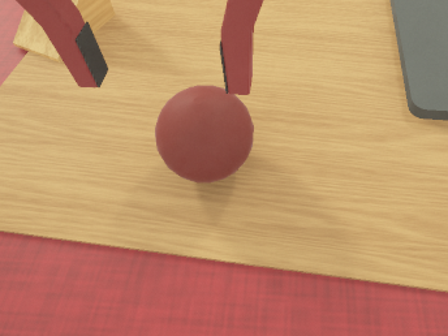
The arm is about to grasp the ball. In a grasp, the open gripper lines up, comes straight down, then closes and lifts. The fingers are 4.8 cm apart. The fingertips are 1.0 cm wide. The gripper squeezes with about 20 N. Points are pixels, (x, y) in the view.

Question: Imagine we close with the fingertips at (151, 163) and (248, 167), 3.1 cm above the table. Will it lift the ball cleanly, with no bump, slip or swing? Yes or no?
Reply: No
